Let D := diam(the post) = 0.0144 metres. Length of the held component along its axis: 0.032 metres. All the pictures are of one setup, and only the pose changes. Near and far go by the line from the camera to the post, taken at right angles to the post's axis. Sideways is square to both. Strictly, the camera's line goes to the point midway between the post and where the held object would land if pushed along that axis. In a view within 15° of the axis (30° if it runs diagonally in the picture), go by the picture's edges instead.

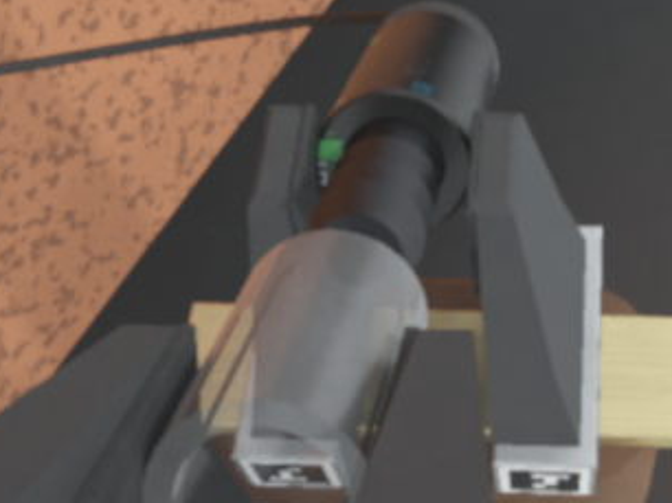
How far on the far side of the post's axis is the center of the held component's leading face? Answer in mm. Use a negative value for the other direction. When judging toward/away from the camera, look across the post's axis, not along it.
0.0
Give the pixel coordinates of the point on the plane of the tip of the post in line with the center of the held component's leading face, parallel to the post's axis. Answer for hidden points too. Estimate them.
(356, 259)

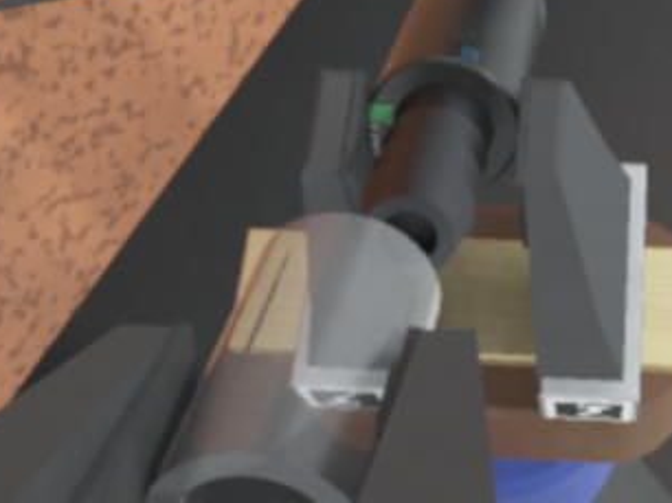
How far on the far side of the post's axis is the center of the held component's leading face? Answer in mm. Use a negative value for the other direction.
-3.2
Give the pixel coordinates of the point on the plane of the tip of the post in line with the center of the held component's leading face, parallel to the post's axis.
(379, 203)

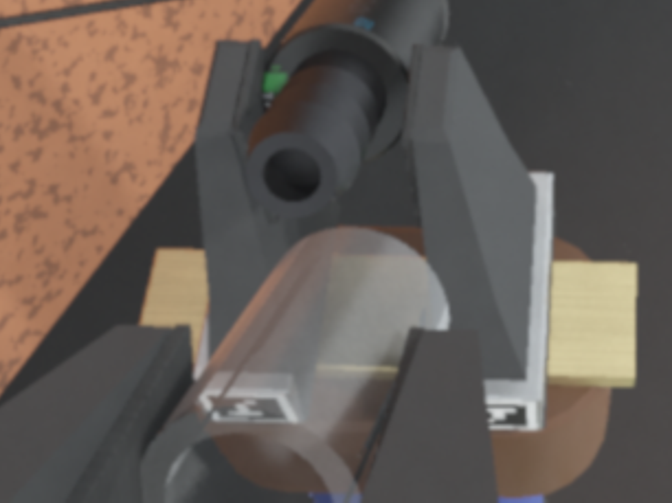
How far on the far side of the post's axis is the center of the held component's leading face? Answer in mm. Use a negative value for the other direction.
+0.4
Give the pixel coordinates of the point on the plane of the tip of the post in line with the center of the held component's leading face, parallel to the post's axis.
(390, 220)

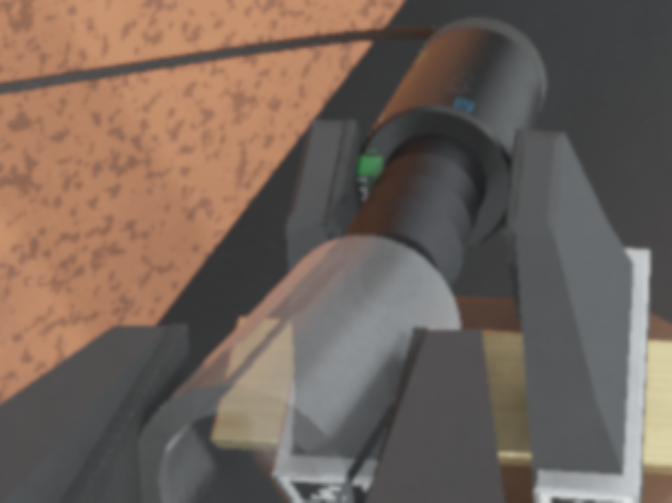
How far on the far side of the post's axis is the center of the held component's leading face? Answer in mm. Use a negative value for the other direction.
0.0
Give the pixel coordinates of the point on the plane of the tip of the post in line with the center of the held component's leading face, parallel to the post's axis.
(391, 278)

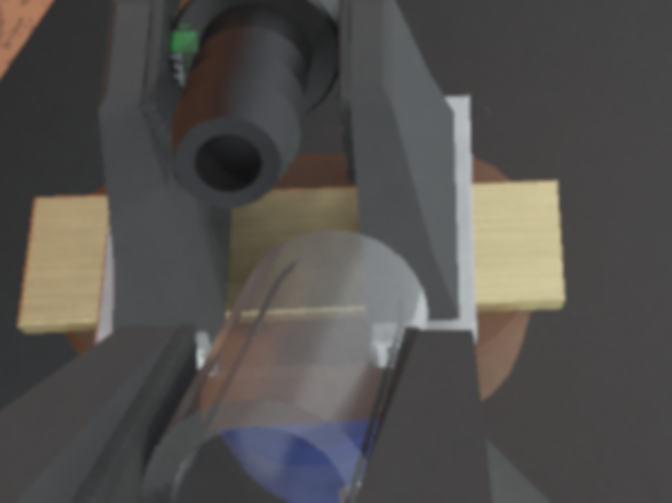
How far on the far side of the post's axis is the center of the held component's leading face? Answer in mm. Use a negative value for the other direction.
+11.4
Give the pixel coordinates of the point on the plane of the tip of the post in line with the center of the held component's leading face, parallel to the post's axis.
(339, 265)

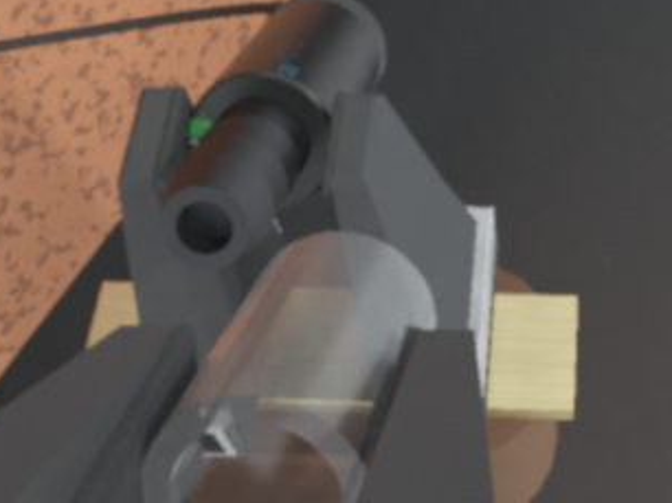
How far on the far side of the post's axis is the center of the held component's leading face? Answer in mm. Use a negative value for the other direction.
-10.8
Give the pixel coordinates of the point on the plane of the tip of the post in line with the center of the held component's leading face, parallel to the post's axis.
(379, 224)

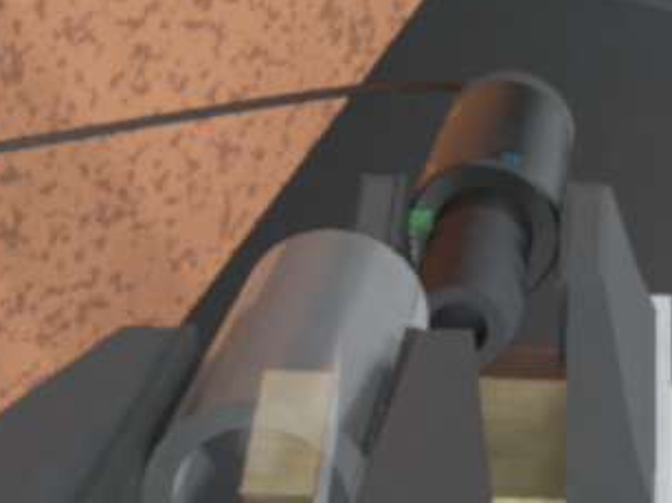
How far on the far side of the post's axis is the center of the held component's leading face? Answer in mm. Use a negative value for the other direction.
-4.1
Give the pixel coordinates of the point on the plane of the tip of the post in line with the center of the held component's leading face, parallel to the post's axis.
(359, 262)

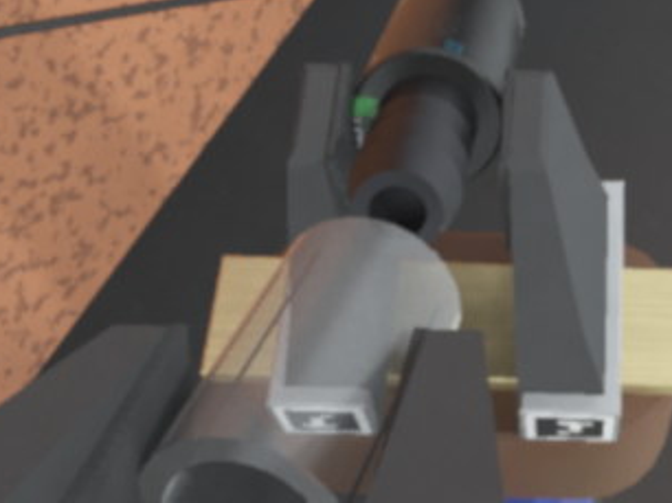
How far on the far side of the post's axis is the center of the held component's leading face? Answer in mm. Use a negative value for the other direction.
+0.2
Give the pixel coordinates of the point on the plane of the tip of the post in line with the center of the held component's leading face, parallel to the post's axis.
(397, 214)
